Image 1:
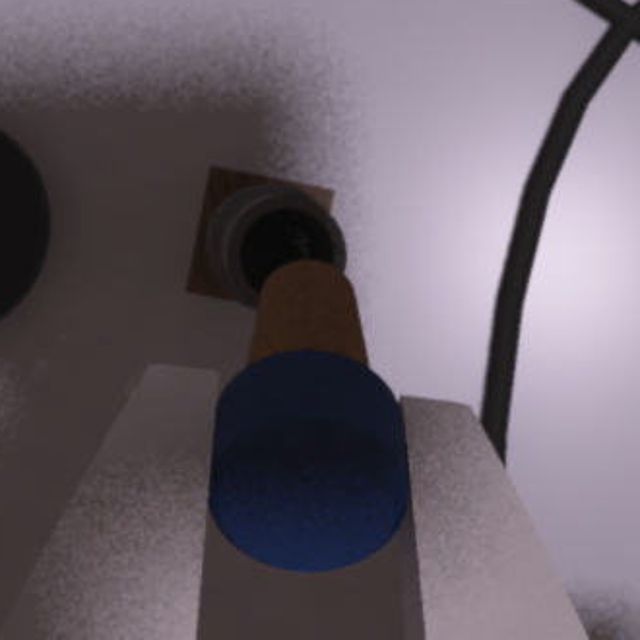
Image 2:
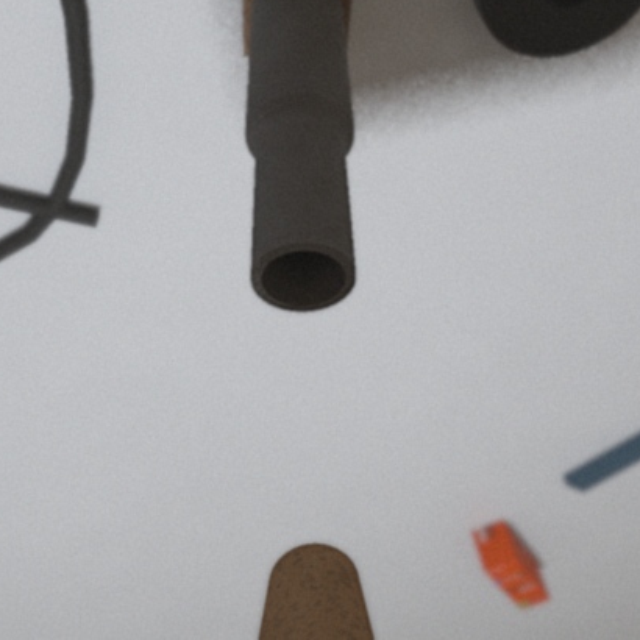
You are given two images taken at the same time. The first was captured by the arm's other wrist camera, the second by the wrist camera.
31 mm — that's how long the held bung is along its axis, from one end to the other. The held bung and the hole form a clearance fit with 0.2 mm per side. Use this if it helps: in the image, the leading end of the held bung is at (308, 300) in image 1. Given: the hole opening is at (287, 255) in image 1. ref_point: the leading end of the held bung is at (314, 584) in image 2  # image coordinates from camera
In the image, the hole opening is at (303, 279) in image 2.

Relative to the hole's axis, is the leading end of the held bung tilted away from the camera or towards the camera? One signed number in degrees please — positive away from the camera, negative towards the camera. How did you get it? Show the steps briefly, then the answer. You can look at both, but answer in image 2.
If it were straight, the held bung would be seen about 69° from end-on
It's seen about 37° from end-on
Its tail end leans 69 - 37 = 32° towards the camera, so its leading end points away from the camera
Answer: 32
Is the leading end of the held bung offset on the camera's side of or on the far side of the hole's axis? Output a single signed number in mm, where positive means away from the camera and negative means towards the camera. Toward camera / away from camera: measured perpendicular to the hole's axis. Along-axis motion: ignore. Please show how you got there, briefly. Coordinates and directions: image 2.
Leading end at (314, 584), hole at (303, 279)
Gap along the axis ≈ 46.7 mm
Pushed straight in, it lands at (305, 265)
Its miss has a component of 13.2 px towards the camera
Scale that way ≈ 4.25 px/mm
Offset = 13.2 / 4.25 = 3.1 mm
Answer: -3.1
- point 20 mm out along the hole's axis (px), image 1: (297, 261)
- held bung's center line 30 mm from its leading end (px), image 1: (307, 498)
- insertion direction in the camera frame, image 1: [-0.04, 0.11, 0.99]
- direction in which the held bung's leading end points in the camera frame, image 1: [0.04, -0.43, 0.90]
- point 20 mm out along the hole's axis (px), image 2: (306, 390)
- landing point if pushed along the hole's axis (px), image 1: (281, 277)
